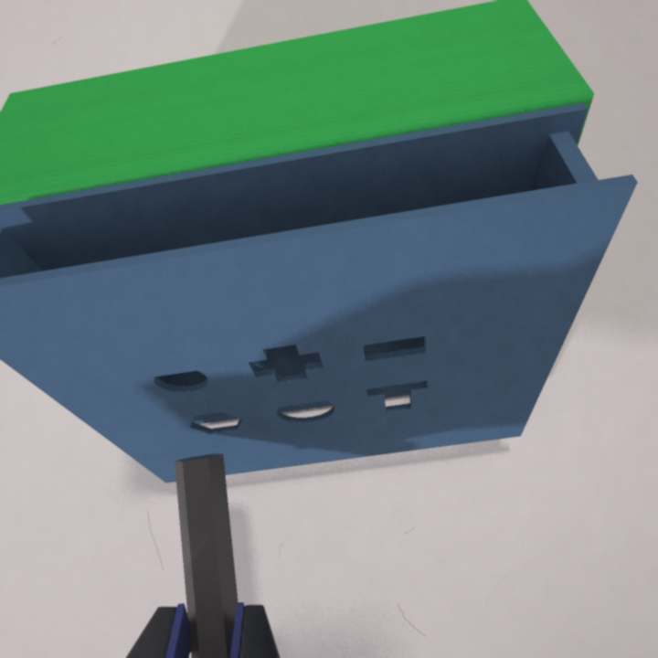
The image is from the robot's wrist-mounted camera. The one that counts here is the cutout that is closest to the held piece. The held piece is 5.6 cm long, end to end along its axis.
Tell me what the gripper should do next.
Swing the held piece's tail end 9 deg left and 26 deg toward the camera, pivoting on its tip. Twist it 10 deg counterclockwise, as seen from its tail end. Shift the held piece 0.0033 m right and 0.0018 m toward the camera. Then push it straight in.

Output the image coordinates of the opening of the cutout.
(216, 423)

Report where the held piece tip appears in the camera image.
(198, 457)

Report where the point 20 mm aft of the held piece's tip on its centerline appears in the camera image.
(207, 551)

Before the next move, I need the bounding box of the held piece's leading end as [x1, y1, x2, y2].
[175, 453, 222, 461]

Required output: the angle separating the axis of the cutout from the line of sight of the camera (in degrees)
66 deg

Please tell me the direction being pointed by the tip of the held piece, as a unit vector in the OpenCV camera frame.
[-0.13, -0.98, 0.15]

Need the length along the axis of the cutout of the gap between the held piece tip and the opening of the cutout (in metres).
0.0074 m

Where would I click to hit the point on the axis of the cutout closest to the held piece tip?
(214, 454)

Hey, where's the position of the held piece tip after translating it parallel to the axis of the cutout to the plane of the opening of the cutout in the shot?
(201, 426)

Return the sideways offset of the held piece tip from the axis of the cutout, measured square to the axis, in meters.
0.0038 m
